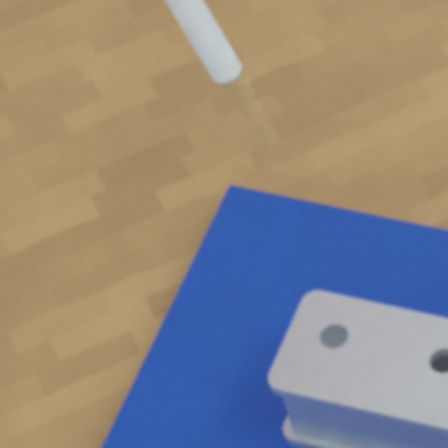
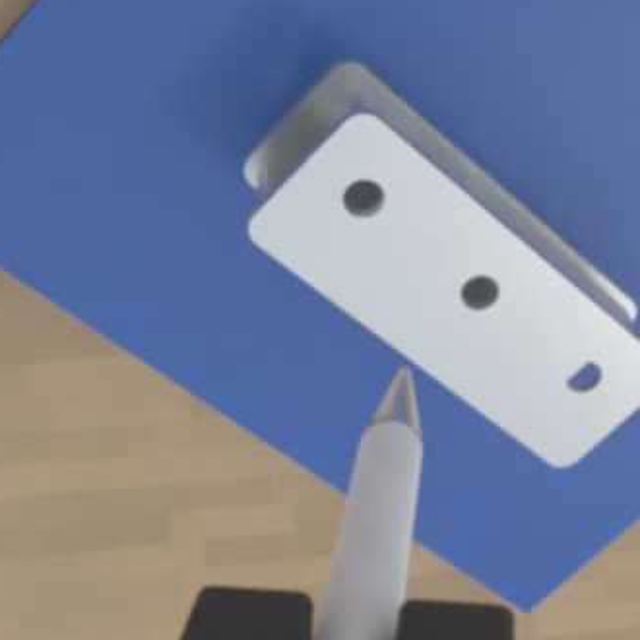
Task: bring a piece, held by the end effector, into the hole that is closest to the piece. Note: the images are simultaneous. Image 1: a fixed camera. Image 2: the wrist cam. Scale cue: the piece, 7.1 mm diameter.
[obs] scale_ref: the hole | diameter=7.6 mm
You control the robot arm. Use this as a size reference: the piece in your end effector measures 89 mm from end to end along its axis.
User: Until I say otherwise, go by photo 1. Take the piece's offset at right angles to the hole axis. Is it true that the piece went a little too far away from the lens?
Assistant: Yes
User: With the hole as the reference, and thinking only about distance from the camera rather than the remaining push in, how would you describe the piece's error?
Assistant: Further from the camera than the target
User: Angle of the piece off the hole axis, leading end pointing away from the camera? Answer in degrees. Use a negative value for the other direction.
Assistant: -11
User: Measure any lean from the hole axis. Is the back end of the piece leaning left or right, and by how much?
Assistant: Left, 13°
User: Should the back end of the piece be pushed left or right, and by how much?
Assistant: Right, 13°
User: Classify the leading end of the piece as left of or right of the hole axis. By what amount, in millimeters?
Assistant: Left, 3.4 mm
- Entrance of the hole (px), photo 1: x=334, y=336
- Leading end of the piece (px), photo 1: x=272, y=147
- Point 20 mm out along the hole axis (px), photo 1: x=323, y=291
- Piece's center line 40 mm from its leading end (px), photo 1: x=199, y=26
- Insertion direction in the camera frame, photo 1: [0.08, 0.61, 0.78]
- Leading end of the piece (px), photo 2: x=404, y=371
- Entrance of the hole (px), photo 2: x=363, y=198
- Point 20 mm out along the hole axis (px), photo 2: x=376, y=251
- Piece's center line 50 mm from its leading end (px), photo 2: x=372, y=549
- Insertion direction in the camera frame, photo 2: [-0.18, -0.53, 0.83]
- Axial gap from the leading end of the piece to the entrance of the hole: 69.6 mm
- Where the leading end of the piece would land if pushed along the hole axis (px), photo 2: x=353, y=154
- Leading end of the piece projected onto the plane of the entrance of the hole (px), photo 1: x=315, y=315
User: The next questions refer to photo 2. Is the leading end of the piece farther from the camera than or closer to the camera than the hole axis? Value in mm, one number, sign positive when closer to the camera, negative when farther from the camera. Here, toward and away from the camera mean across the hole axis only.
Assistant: 8.7
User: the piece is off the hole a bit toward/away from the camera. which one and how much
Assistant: toward, 8.7 mm
